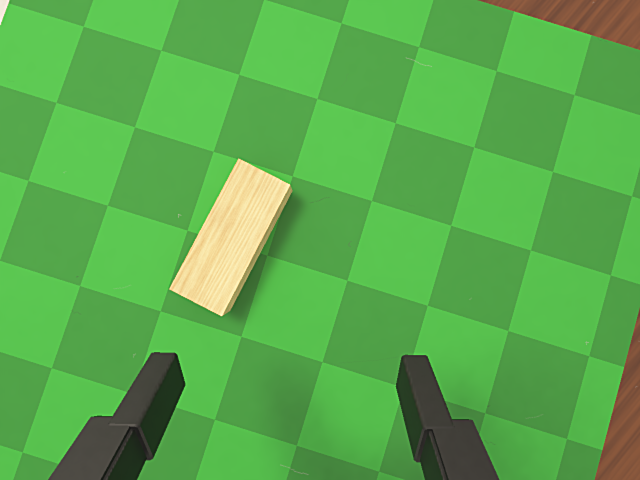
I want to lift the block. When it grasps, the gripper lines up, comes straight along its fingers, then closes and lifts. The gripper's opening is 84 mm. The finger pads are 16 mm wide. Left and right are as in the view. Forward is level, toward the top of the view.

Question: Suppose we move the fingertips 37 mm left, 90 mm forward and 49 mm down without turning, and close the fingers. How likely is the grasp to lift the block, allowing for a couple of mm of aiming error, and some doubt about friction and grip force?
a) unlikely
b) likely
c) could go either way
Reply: a

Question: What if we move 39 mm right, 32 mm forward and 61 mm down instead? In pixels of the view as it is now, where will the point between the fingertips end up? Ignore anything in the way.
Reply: (365, 276)

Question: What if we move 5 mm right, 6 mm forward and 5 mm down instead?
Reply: (303, 349)
